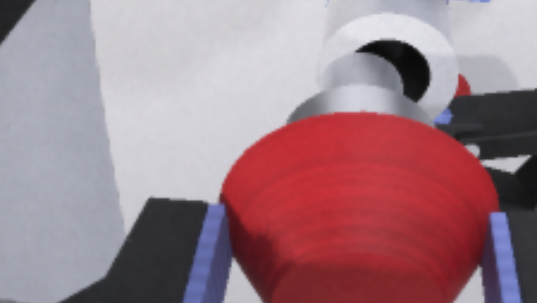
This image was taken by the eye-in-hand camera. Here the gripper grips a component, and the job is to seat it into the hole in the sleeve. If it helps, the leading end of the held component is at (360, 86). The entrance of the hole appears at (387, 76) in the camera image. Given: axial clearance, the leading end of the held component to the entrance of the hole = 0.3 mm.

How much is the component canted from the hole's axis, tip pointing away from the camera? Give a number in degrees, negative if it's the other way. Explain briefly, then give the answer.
If it were straight, the component would be seen about 34° from end-on
It's seen about 34° from end-on
Its back end leans 34 - 34 = 0°
Answer: 0

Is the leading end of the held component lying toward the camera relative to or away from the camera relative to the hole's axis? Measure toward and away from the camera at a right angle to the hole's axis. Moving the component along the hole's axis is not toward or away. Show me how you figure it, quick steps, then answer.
Tip at (360, 86), hole at (387, 76)
Gap along the axis ≈ 0.3 mm
Pushed straight in, it lands at (360, 85)
Its miss has a component of 9.8 px away from the camera
Scale that way ≈ 4.5 px/mm
Offset = 9.8 / 4.5 = 2.2 mm
Answer: away

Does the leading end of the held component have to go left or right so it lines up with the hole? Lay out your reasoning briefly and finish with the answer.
Tip at (360, 86), hole at (387, 76)
Gap along the axis ≈ 0.3 mm
Pushed straight in, it lands at (360, 85)
Its miss has a component of 26.4 px left
Scale that way ≈ 5.39 px/mm
Offset = 26.4 / 5.39 = 4.9 mm
Answer: right
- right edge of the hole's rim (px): (430, 77)
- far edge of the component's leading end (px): (360, 118)
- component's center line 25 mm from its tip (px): (359, 173)
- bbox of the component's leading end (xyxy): [321, 52, 400, 118]
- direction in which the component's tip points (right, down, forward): [-0.01, -0.48, 0.88]
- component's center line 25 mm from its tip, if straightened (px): (355, 173)
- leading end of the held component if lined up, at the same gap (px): (387, 77)
